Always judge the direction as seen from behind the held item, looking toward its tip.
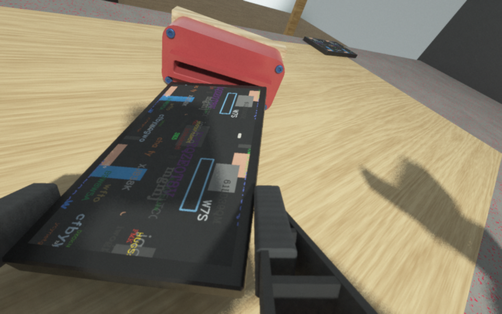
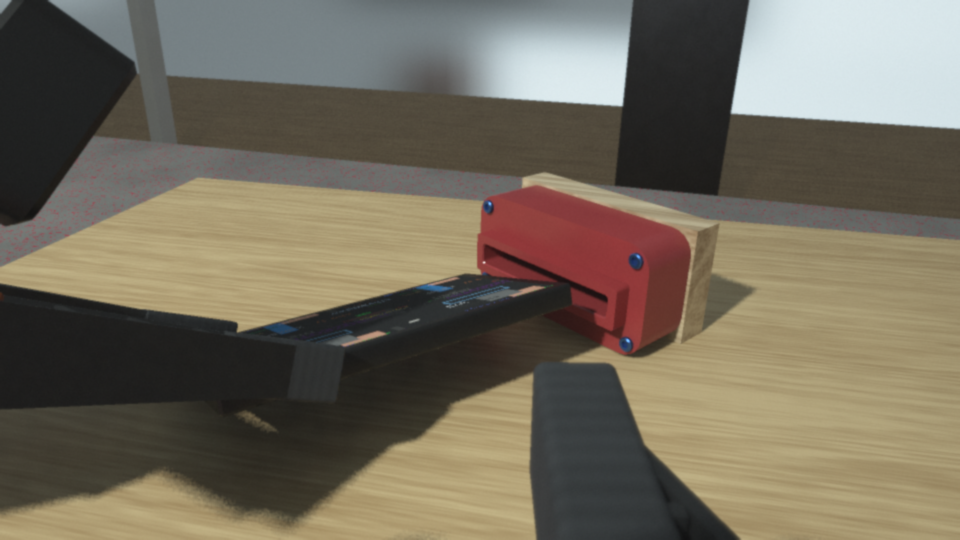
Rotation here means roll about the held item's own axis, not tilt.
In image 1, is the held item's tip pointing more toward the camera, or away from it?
away
